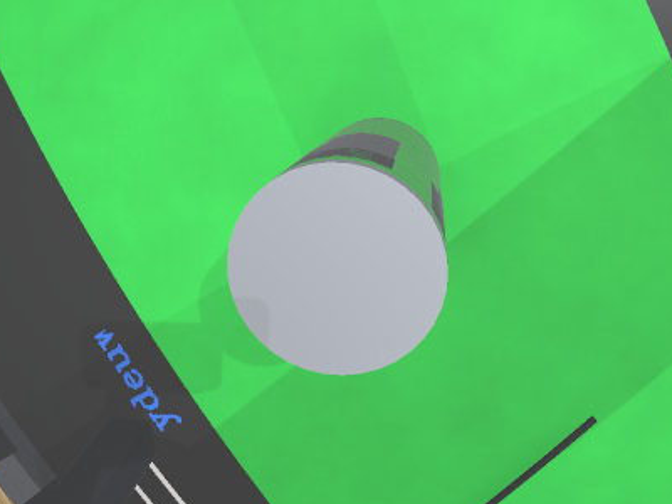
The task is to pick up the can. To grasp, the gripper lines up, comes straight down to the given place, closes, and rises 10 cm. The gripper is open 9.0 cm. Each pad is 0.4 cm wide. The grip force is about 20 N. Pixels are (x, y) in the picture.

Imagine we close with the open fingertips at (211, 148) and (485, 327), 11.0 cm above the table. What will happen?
It's held firmly, and lifts cleanly.
